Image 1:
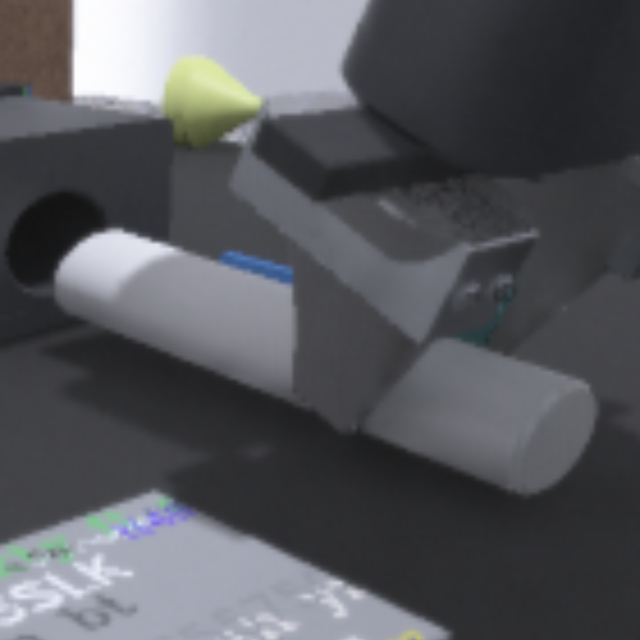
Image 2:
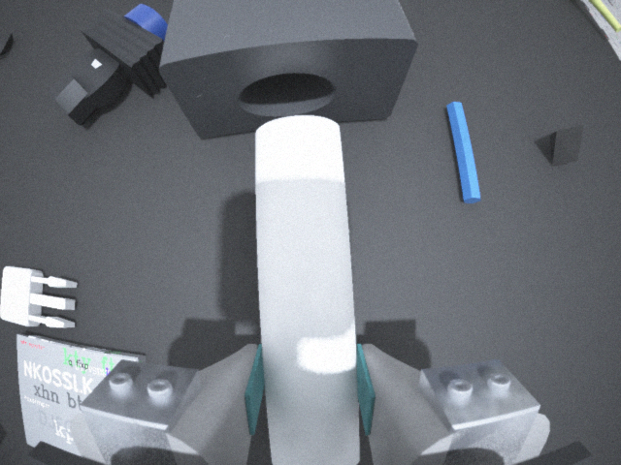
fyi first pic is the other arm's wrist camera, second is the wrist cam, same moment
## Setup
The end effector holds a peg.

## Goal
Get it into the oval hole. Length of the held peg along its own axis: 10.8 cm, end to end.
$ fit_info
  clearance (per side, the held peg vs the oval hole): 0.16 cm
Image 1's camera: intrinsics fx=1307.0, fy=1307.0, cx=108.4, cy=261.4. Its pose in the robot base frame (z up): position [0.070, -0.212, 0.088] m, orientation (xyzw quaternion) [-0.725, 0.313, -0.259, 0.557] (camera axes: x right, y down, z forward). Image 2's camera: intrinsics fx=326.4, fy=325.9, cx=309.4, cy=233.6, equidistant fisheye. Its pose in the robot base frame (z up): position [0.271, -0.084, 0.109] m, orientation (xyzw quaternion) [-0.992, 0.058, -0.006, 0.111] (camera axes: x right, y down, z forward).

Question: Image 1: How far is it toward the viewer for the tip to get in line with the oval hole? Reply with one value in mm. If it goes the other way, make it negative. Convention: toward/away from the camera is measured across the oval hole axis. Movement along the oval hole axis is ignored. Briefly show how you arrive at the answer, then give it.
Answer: Image 1: tip at (96, 272), oval hole at (58, 242)
Image 2: tip at (297, 128), oval hole at (287, 96)
Let g be the gap along the axis, d the offset away from image 1's camera, and s the offset downward in image 1
s ≈ 4.3 mm
In image 1 it looks 9.6 mm out along the axis: 0.74 g + 0.67 d - 0.01 s = 9.6
In image 2 it looks 2.1 mm across the axis (right is positive): 0.94 d - 0.33 s = 2.1
Solving: g = 9.6 mm, d = 3.7 mm
Answer: 3.7
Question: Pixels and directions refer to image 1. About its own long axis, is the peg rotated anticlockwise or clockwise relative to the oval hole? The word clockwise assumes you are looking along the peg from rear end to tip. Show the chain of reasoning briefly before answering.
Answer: Across its tip, its midline runs from (96, 306) to (97, 237)
Matched to the oval hole, that would run from (94, 307) to (99, 236)
So it's rolled about 4° anticlockwise
Answer: anticlockwise
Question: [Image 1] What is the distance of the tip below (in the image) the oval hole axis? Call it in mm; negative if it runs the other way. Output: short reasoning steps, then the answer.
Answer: Tip at (96, 272), oval hole at (58, 242)
Gap along the axis ≈ 9.6 mm
Pushed straight in, it lands at (65, 264)
Its miss has a component of 19.5 px toward the bottom of the picture
Scale that way ≈ 4.52 px/mm
Offset = 19.5 / 4.52 = 4.3 mm
Answer: 4.3
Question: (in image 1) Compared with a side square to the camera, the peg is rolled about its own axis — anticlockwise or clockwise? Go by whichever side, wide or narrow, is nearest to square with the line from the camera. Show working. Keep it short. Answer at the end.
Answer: Across its tip, its midline runs from (96, 306) to (97, 237)
Square to the camera, that would run from (84, 306) to (109, 237)
So it's rolled about 27° anticlockwise
Answer: anticlockwise
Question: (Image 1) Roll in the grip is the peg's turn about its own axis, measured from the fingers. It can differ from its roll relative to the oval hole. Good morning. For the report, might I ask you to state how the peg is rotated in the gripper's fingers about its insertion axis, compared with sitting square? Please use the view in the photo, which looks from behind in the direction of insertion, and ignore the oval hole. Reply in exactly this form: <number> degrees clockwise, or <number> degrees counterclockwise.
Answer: 4 degrees counterclockwise
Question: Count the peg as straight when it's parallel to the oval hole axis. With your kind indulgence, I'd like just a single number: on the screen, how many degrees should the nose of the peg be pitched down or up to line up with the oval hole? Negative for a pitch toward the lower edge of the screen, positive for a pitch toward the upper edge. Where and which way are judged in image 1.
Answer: -4°
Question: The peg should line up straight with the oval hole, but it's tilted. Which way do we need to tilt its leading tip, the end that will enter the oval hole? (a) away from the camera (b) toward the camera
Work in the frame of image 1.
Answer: b
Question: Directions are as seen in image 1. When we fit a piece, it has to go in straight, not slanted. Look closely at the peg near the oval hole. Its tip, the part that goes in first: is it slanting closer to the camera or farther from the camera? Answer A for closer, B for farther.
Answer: B
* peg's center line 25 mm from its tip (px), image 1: (181, 302)
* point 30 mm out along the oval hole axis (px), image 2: (296, 179)
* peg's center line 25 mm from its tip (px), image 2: (300, 200)
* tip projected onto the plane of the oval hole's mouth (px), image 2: (294, 104)
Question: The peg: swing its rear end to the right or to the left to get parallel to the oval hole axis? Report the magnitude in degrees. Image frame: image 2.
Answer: right, 3 degrees
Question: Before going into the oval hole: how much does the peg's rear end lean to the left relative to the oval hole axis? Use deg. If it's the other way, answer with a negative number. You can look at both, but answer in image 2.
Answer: 3
